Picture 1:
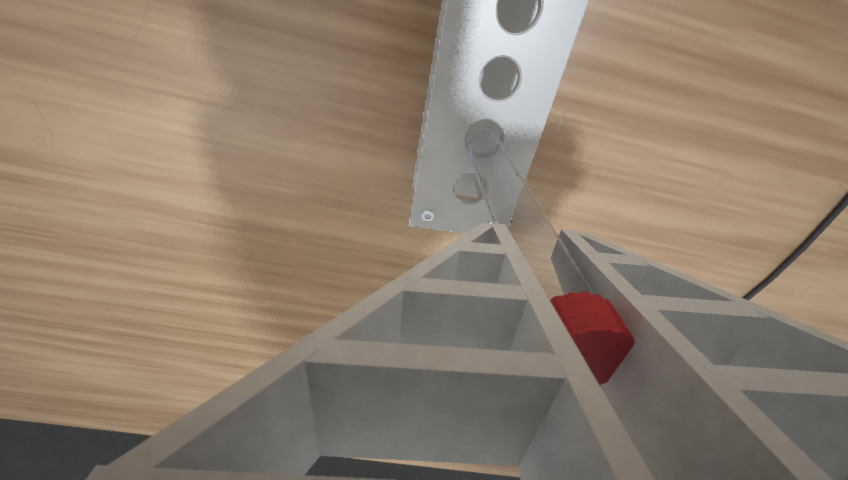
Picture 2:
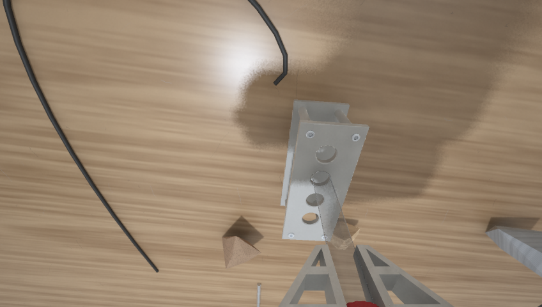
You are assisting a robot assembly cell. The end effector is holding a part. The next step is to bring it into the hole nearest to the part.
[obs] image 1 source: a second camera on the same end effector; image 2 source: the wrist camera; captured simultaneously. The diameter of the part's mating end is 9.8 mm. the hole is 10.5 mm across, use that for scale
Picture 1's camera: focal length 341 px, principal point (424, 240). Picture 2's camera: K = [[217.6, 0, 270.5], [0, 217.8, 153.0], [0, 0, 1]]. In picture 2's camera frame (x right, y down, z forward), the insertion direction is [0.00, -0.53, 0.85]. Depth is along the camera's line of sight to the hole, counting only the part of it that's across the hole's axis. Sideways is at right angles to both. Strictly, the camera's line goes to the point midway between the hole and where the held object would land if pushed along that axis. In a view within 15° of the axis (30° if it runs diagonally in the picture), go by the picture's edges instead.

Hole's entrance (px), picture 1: (484, 138)
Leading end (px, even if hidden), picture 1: (484, 147)
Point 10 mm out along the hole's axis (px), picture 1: (490, 150)
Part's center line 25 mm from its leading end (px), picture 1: (503, 187)
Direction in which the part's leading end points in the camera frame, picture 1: [-0.03, -0.59, 0.81]
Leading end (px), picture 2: (321, 178)
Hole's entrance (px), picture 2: (320, 179)
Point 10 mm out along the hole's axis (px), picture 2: (324, 191)
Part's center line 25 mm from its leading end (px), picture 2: (330, 211)
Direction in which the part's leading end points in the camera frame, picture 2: [0.04, -0.49, 0.87]
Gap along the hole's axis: 1.6 mm
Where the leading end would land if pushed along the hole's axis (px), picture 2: (320, 176)
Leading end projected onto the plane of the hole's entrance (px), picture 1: (483, 146)
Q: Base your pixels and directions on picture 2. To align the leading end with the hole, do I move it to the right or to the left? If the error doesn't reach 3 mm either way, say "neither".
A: neither
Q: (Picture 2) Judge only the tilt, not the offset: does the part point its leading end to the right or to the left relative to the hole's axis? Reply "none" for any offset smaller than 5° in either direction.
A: none
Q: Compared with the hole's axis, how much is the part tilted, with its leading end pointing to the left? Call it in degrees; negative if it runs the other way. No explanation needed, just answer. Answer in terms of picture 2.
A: -1
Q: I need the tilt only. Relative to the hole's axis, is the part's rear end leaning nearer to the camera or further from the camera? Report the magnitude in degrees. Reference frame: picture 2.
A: 3° nearer
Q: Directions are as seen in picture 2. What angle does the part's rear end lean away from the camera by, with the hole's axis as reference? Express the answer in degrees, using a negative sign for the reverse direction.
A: -3
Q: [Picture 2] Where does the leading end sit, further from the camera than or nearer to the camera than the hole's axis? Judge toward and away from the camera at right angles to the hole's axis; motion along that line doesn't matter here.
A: Nearer
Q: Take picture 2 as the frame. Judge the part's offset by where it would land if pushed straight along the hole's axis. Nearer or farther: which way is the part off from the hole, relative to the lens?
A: Nearer
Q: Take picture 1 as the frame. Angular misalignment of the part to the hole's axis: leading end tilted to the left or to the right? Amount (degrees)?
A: 0°
